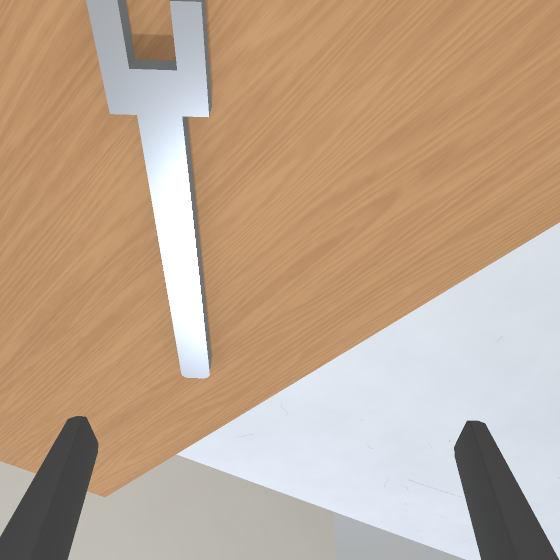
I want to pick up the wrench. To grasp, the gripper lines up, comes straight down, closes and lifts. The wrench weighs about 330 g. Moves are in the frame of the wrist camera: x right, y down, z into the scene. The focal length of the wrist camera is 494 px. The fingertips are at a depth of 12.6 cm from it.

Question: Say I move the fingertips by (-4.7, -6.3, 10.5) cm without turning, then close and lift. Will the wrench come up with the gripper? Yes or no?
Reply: Yes

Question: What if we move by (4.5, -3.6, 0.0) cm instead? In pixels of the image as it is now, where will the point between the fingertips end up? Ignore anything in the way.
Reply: (452, 293)

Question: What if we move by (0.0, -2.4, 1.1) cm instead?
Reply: (276, 334)
